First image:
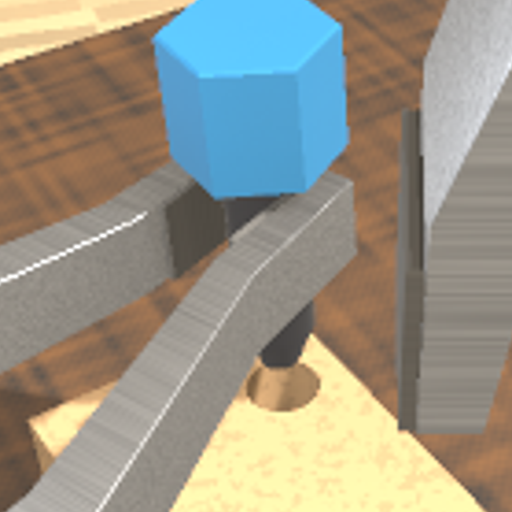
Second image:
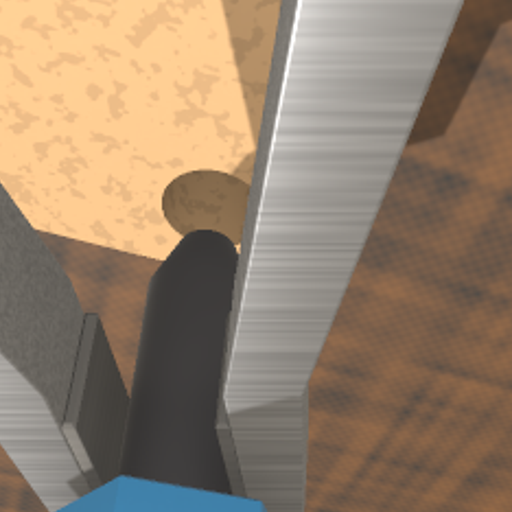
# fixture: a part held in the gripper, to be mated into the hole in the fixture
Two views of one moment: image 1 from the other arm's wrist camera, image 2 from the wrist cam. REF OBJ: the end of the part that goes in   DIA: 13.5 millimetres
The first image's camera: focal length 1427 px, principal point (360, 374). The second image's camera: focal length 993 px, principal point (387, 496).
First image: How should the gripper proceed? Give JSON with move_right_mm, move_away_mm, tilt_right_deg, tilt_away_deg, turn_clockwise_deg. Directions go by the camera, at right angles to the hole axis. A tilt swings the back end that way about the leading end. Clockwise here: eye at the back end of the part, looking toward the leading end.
{"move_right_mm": 0.0, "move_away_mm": 0.0, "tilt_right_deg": 0, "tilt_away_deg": 0, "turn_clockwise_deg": 0}
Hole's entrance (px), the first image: (283, 385)
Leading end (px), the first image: (280, 355)
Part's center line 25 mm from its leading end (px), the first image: (269, 244)
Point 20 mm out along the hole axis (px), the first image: (274, 301)
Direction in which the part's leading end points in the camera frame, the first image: [0.04, 0.73, 0.68]
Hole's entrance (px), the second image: (213, 210)
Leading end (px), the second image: (208, 250)
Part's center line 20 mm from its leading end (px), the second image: (192, 371)
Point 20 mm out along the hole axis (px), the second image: (198, 324)
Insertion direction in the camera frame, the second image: [0.00, -0.86, 0.51]
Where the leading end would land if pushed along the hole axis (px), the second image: (213, 210)
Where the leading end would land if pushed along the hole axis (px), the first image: (283, 385)
